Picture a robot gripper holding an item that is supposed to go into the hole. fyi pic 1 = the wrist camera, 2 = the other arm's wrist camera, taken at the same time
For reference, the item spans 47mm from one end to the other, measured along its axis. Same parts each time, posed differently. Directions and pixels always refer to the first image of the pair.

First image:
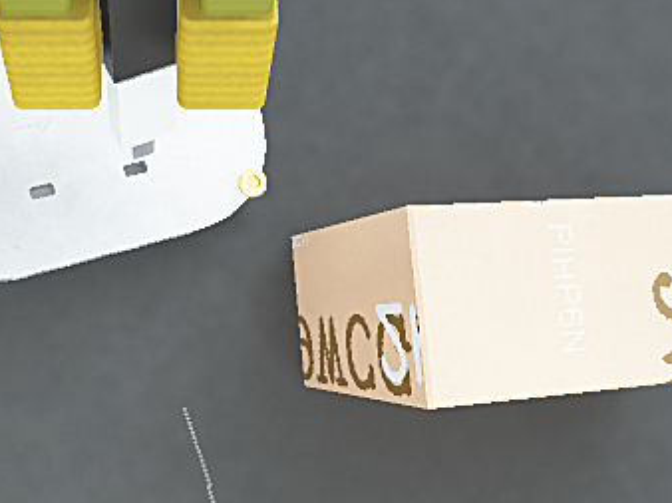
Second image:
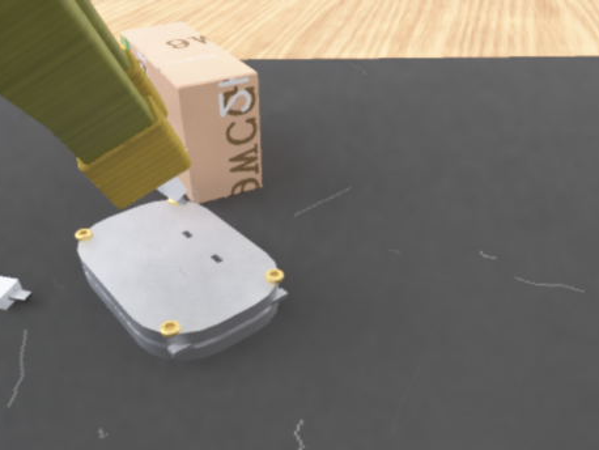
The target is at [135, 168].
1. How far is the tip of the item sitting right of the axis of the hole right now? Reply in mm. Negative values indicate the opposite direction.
-1.3

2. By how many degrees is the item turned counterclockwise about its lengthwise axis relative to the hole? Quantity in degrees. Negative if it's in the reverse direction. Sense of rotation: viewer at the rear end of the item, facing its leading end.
+5

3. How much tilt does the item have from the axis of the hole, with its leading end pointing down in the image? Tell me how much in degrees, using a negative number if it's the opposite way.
+25

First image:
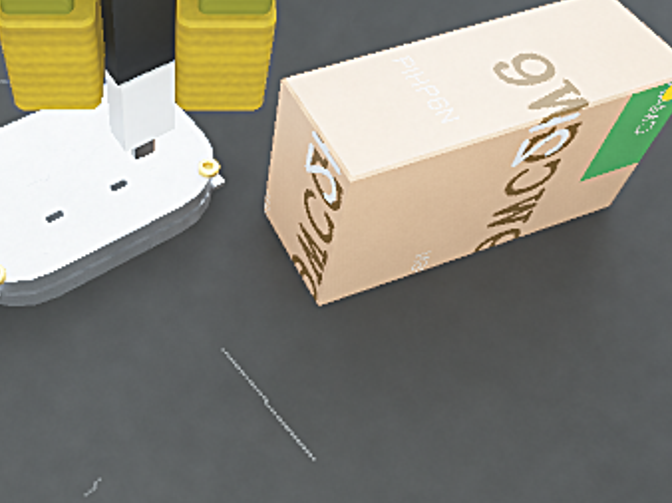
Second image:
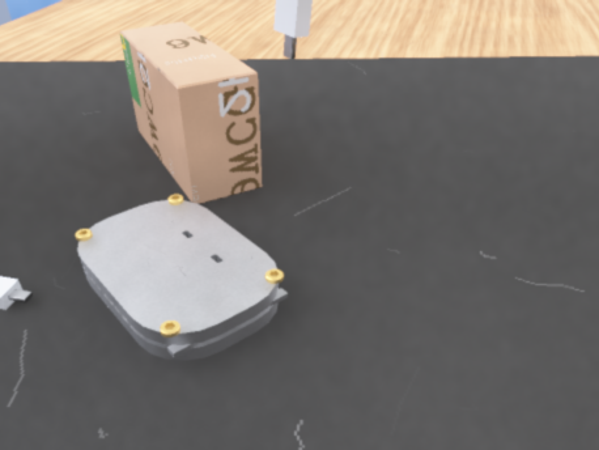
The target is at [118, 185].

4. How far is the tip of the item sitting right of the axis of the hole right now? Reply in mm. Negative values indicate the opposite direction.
+5.0

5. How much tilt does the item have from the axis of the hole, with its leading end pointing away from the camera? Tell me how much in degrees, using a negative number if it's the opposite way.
+5

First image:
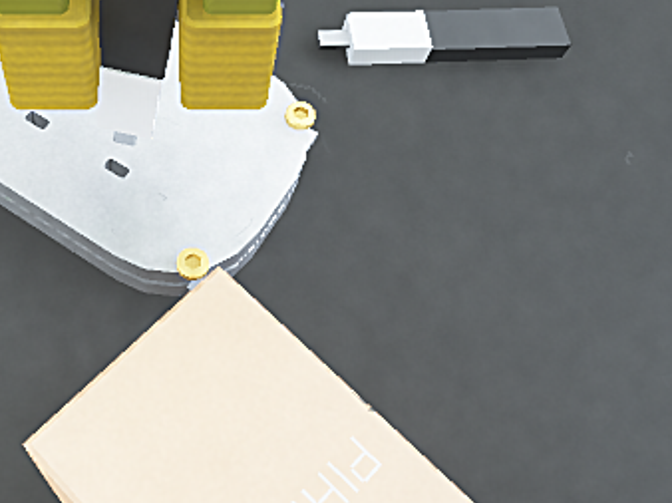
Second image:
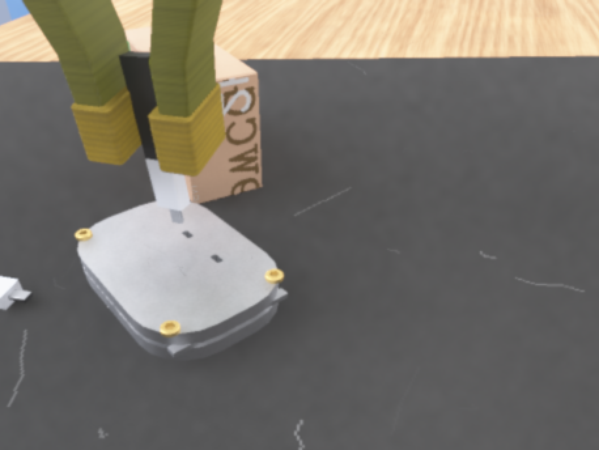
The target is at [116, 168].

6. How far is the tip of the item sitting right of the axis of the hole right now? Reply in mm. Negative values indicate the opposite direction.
+1.5

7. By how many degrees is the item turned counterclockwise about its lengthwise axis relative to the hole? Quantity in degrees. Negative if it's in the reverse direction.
+23

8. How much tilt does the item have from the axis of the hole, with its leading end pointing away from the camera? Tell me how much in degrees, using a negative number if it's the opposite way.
+1

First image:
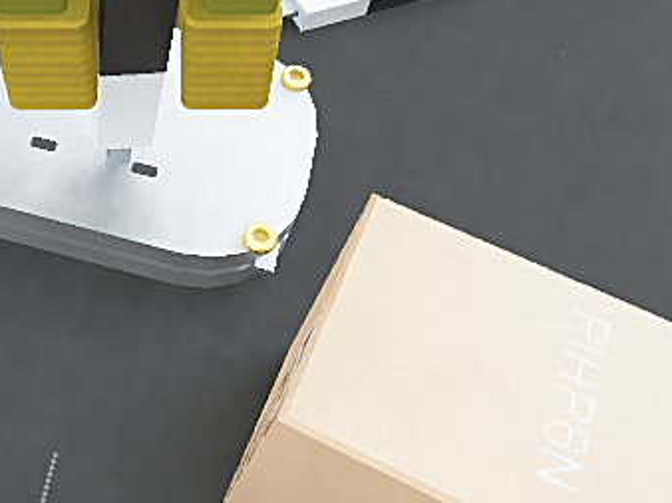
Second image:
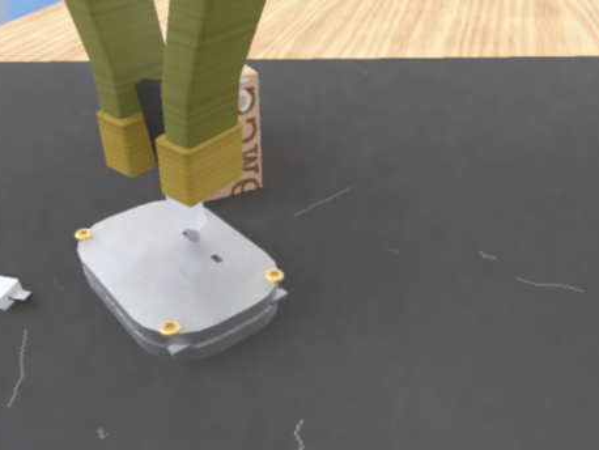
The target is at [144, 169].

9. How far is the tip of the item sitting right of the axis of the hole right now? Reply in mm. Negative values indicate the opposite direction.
-4.3

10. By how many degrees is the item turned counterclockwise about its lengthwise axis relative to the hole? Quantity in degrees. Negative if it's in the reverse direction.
+27

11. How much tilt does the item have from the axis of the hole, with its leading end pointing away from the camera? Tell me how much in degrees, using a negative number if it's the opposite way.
-4

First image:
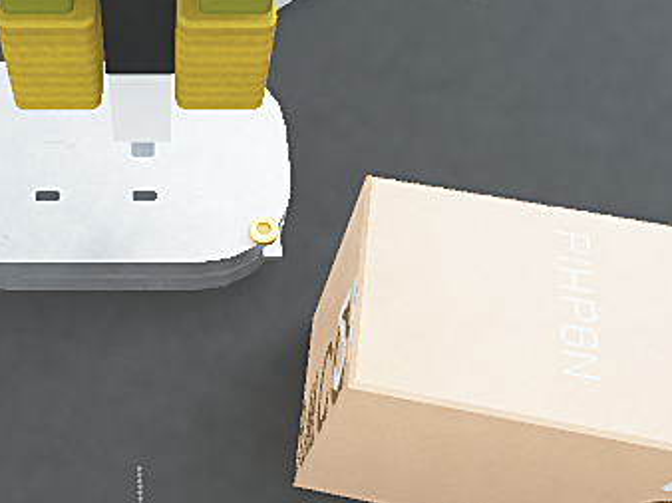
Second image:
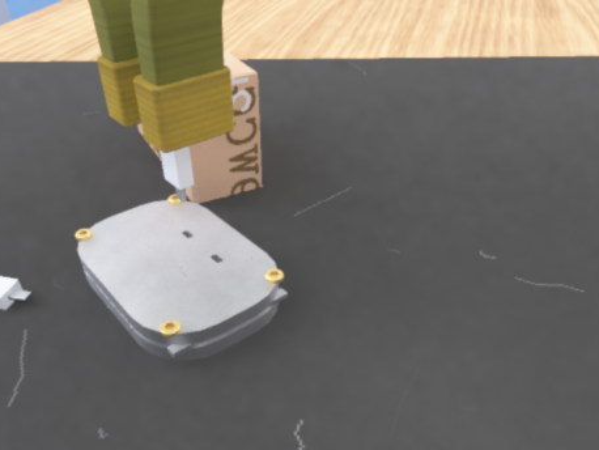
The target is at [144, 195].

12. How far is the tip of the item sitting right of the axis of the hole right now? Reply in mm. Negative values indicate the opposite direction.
0.0

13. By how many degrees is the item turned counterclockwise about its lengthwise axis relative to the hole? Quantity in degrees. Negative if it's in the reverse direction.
0

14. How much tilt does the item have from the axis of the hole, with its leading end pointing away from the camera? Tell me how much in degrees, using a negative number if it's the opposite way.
0
